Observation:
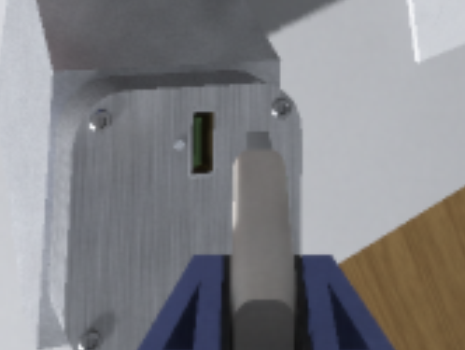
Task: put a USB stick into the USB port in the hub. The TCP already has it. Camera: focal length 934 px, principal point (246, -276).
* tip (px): (258, 163)
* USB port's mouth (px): (202, 142)
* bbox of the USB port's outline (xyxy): [190, 111, 214, 174]
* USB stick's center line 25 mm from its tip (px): (261, 236)
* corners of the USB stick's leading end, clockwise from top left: (246, 130), (271, 130), (271, 195), (246, 195)
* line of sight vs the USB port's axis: 24 degrees
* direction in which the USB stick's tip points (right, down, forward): [0.00, 0.00, 1.00]
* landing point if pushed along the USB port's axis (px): (207, 126)
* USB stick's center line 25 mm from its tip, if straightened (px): (319, 205)
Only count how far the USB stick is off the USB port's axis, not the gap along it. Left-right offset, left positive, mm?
-1.0 mm
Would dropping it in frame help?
Yes
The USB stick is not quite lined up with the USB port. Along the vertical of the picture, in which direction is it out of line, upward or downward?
Upward
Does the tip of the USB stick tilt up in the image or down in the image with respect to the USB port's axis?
up
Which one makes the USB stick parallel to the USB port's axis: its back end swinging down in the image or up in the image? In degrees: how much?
10 degrees up
